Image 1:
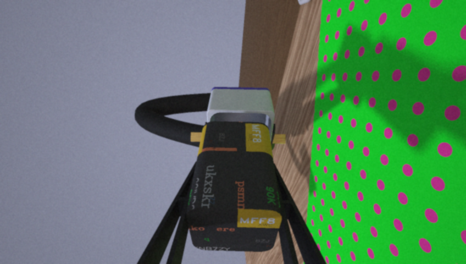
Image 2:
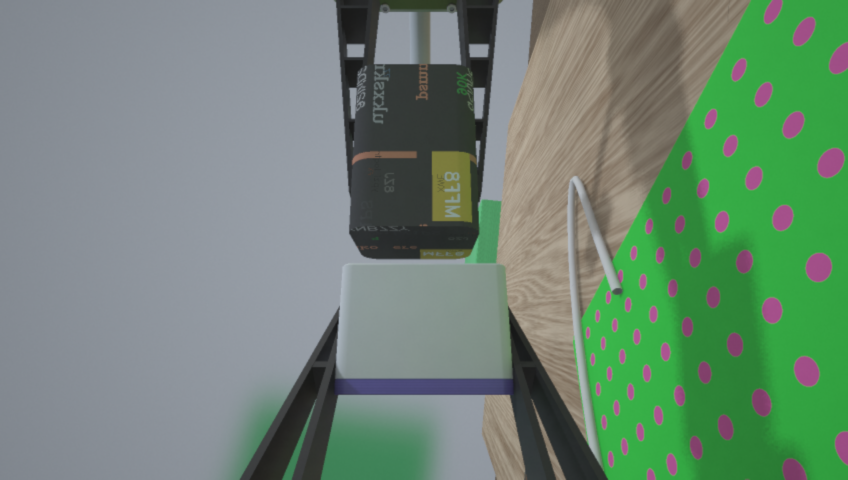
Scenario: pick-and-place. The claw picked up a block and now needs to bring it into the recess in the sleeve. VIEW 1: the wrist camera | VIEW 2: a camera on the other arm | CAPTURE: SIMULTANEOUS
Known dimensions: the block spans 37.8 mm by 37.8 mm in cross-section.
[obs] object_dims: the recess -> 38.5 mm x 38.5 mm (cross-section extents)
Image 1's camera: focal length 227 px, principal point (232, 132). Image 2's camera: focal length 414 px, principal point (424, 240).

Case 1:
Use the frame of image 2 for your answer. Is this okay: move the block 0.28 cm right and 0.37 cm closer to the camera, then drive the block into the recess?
No. Swing the block's back end 3° farther from the camera, pivoting on its leading end. Then make that move, and push it straight in.
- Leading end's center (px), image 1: (235, 146)
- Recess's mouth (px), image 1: (239, 137)
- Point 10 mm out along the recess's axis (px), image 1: (239, 147)
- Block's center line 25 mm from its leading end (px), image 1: (234, 179)
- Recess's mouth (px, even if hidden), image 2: (424, 282)
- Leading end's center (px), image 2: (415, 245)
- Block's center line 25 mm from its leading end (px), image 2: (415, 173)
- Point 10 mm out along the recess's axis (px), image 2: (424, 250)
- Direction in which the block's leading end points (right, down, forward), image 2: [0.00, 0.96, -0.29]
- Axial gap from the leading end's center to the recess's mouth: 1.31 cm
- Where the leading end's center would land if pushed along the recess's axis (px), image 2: (414, 285)
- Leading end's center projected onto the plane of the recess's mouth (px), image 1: (235, 132)
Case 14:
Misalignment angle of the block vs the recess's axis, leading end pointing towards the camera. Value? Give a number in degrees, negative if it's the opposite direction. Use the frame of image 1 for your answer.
3
